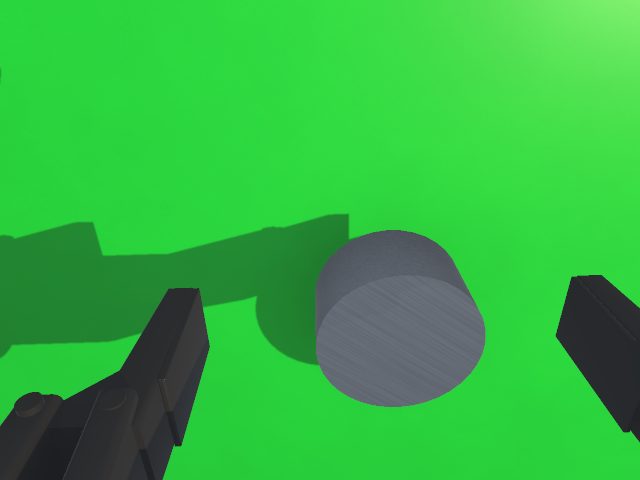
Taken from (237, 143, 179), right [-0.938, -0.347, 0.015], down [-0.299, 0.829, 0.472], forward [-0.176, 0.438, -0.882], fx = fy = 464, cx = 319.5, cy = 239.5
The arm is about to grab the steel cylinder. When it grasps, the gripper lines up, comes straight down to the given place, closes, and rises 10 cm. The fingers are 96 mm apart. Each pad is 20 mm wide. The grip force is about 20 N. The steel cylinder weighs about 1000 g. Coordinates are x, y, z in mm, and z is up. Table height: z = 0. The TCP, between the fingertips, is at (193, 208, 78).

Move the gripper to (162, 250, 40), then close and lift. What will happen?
The fingers miss it, and close on air.
